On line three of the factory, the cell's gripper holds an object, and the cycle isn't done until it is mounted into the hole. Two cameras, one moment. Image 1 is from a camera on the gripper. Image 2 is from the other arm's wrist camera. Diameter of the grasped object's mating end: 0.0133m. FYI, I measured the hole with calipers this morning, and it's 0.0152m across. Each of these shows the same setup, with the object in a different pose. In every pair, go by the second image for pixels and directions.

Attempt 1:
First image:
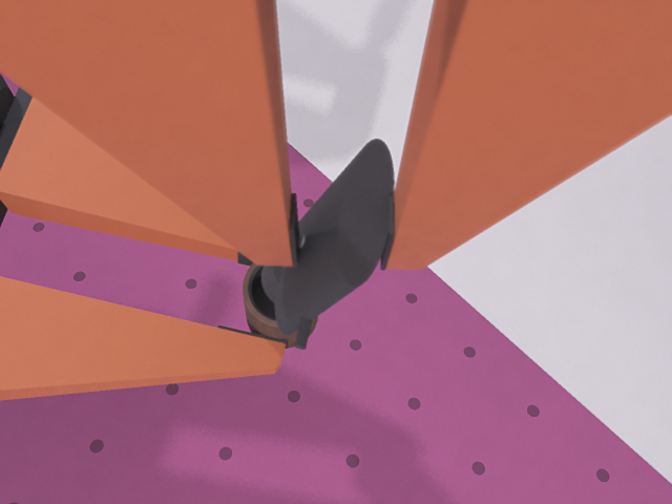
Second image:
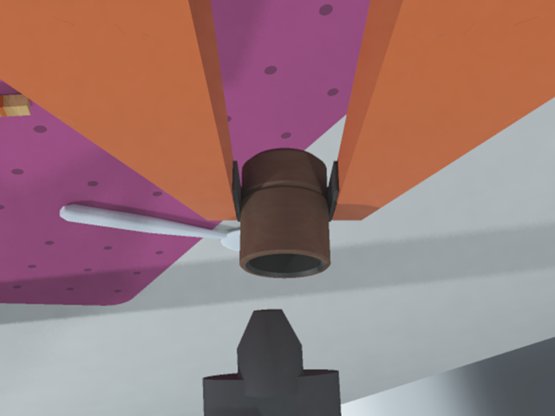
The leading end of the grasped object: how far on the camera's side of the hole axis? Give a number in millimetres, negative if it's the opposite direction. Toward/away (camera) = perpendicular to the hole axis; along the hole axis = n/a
-0.2

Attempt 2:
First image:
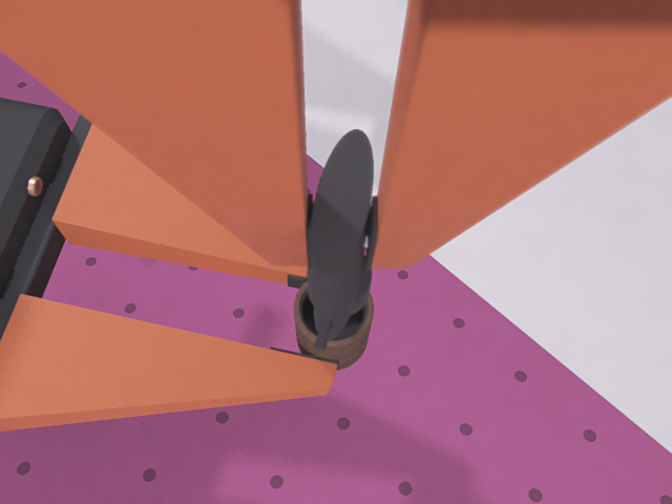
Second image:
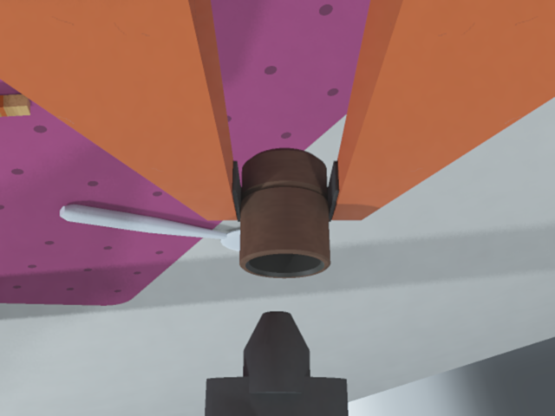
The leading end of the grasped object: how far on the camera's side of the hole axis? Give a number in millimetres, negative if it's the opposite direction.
-1.1

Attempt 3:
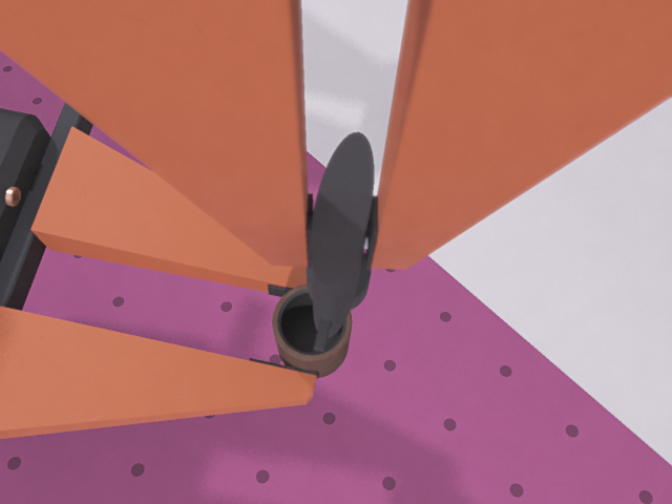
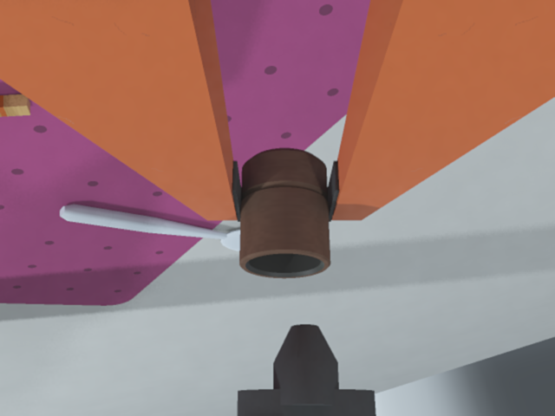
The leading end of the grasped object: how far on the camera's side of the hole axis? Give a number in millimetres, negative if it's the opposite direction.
-5.1
